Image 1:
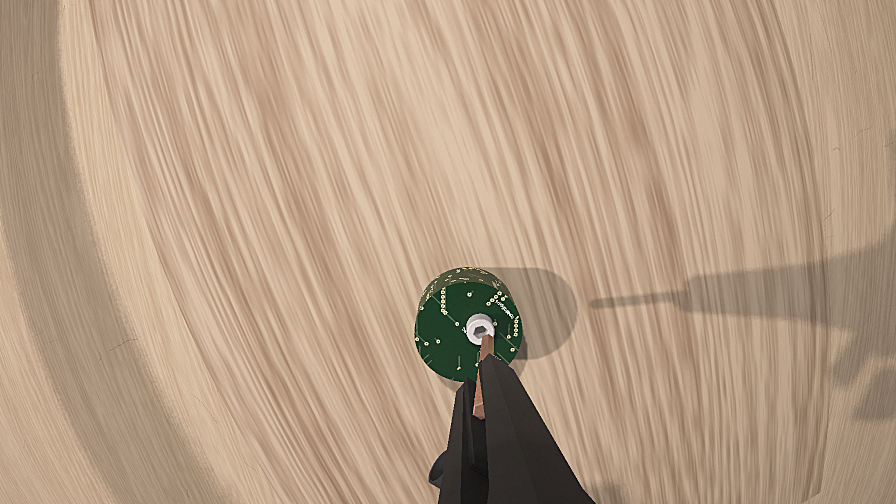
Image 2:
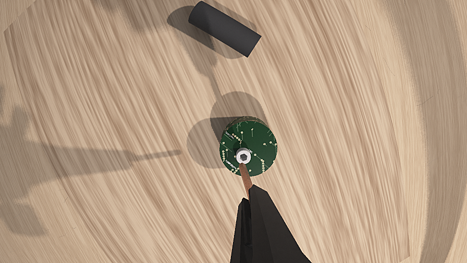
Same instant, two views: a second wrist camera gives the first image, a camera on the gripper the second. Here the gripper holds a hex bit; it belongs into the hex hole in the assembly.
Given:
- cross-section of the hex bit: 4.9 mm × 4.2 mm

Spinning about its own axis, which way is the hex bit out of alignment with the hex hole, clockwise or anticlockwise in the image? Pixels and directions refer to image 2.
It's out anticlockwise.
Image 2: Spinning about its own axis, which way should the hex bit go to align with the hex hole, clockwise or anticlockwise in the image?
It should go clockwise.
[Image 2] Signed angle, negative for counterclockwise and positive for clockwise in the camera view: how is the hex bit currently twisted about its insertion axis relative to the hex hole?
-8°
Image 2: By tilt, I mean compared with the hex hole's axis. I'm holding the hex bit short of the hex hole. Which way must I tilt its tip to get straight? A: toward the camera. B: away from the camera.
B
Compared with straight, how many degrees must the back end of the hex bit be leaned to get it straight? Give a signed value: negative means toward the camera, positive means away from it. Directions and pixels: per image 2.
-6°
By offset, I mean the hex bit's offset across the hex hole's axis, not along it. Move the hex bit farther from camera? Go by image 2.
No
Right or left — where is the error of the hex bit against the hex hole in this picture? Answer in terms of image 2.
Left
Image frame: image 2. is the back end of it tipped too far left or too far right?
right
